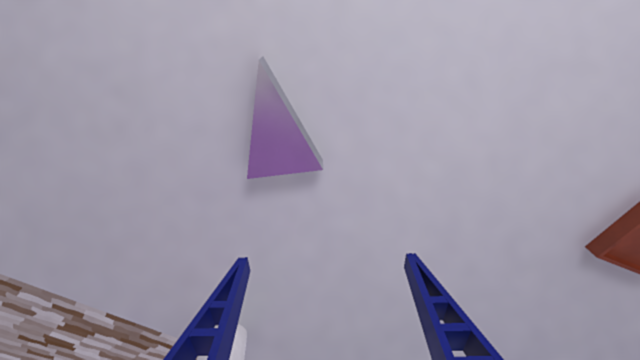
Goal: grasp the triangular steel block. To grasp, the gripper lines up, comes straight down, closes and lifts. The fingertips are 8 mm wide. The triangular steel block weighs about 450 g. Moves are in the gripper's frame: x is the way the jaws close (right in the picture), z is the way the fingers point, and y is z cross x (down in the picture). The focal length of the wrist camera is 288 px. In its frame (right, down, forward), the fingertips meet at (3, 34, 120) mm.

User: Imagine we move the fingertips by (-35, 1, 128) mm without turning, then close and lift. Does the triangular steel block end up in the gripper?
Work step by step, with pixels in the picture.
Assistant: Open fingertips: (239, 144) and (320, 142)
Their height above the table: 22 mm
Way in: clear.
Between the pads: nothing. They close 3 mm short of it.
Answer: No

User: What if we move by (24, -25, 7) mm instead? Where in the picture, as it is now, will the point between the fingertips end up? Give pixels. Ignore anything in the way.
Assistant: (385, 202)

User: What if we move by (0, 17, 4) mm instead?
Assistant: (327, 281)

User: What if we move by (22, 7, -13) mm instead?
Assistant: (384, 299)

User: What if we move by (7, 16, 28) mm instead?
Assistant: (339, 242)

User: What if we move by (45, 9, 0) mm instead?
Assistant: (431, 274)

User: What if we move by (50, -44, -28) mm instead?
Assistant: (522, 218)

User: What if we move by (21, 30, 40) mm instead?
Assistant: (361, 246)

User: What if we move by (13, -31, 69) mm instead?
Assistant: (345, 130)
